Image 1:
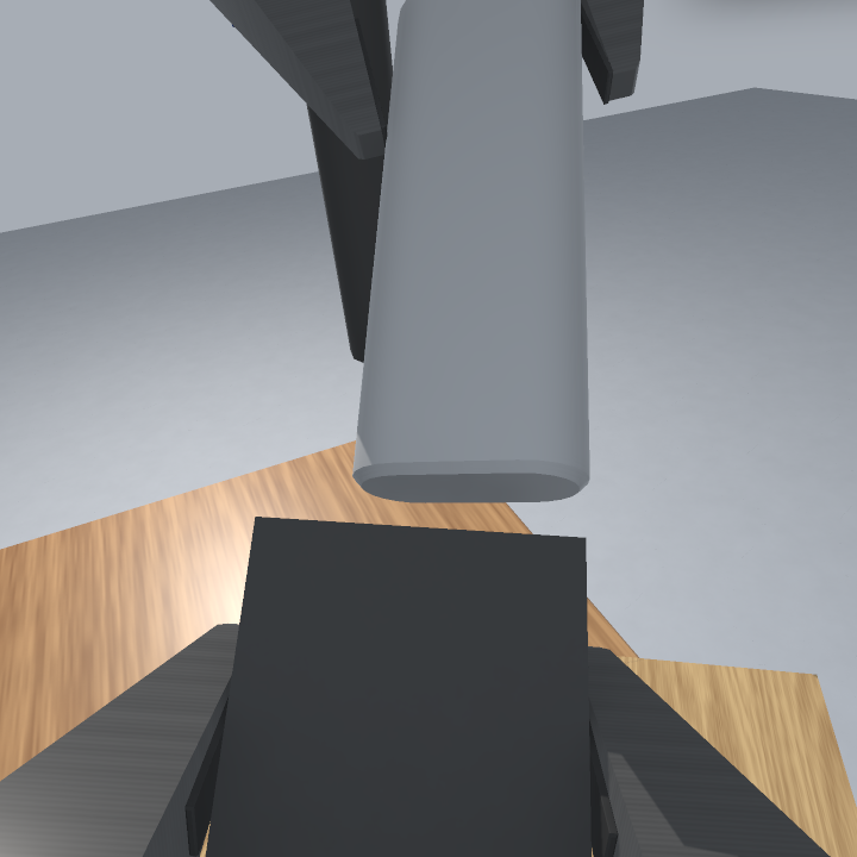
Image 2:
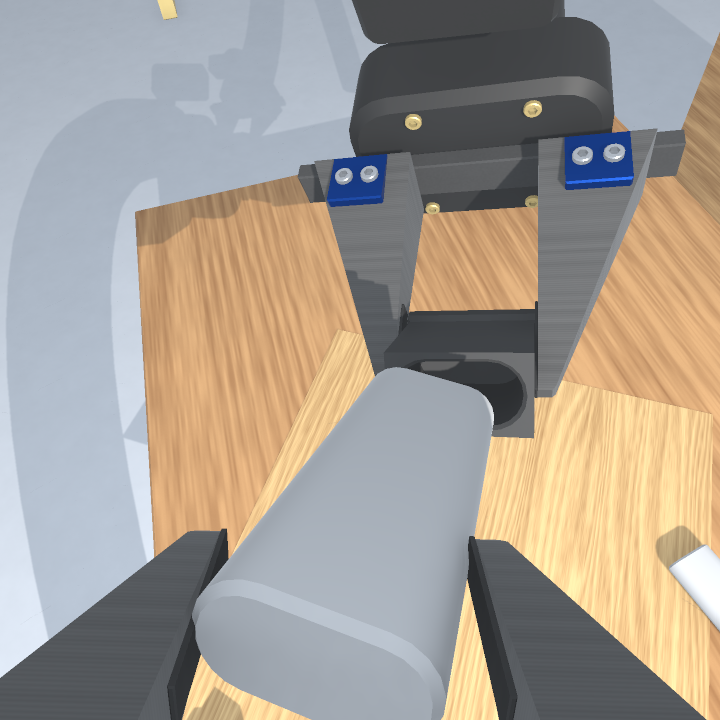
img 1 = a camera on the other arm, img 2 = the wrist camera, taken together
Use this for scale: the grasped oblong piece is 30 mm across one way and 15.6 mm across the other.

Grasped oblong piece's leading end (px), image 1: (467, 489)
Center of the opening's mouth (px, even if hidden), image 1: (419, 545)
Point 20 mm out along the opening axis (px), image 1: (429, 394)
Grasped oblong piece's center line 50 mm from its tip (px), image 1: (481, 166)
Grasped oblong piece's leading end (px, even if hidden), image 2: (429, 406)
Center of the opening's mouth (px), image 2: (457, 394)
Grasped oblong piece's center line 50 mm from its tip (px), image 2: (378, 519)
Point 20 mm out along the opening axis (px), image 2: (446, 426)
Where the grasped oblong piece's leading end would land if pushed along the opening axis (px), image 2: (434, 395)
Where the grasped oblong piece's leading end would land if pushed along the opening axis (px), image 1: (465, 549)
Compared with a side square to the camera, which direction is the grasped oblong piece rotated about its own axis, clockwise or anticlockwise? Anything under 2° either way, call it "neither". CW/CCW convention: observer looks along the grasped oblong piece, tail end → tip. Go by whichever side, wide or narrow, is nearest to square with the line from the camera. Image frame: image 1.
Clockwise
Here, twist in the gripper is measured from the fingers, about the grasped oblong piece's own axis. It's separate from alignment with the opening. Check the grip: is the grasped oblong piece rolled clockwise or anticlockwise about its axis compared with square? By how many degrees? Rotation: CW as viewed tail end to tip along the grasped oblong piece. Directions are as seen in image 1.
Clockwise, 10°
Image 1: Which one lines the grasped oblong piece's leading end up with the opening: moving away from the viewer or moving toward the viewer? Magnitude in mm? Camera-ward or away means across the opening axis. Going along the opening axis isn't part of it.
Toward, 0.4 mm
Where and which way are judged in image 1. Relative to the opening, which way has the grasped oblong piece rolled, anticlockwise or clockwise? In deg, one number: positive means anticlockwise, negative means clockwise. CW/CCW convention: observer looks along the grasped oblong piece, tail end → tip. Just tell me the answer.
-16
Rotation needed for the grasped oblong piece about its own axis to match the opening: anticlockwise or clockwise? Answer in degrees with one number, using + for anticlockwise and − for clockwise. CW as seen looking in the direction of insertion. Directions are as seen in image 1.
16
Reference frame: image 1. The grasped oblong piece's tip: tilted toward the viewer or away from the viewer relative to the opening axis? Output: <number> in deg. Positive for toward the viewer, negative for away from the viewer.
0
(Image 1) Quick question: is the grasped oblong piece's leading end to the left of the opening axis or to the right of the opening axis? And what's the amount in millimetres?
Right, 5.6 mm
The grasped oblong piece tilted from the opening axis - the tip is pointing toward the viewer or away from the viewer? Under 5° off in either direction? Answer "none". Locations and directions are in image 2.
none
